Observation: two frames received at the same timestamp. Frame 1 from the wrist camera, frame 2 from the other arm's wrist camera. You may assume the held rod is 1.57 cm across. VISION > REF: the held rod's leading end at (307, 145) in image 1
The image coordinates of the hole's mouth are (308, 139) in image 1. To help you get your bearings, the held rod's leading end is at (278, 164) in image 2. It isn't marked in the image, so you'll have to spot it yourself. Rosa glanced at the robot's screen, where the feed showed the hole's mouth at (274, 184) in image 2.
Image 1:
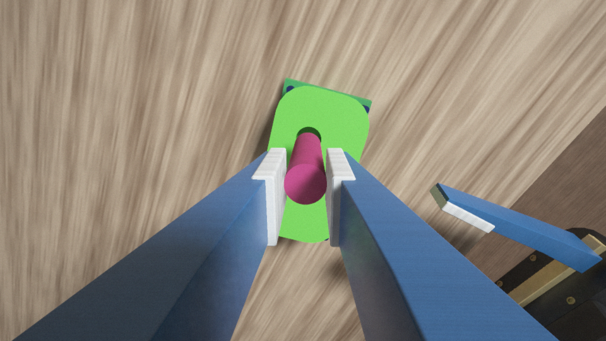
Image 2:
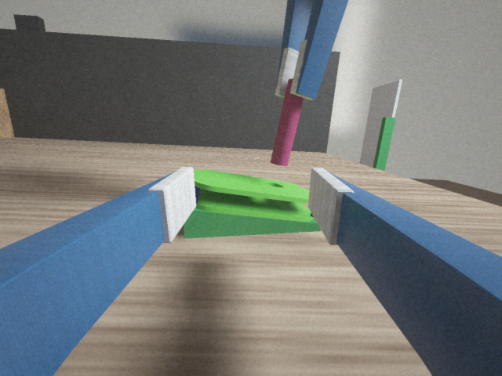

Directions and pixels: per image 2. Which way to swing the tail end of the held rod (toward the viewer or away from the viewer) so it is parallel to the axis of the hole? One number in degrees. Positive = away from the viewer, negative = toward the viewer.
0

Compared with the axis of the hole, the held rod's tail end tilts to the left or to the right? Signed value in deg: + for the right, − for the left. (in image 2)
0

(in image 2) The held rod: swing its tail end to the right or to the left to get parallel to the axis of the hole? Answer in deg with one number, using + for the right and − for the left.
0

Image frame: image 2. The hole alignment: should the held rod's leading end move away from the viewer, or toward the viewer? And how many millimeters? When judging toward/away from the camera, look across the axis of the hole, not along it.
0.2 mm toward
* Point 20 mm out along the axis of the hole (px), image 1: (308, 145)
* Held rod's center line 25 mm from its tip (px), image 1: (307, 155)
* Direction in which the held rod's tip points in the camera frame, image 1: [0.02, -0.30, 0.95]
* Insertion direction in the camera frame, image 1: [0.02, -0.30, 0.95]
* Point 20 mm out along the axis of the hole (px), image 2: (279, 163)
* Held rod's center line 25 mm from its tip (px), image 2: (285, 136)
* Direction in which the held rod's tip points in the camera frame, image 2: [-0.19, 0.96, 0.22]
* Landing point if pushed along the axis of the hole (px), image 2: (274, 184)
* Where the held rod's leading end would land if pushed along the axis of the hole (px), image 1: (307, 139)
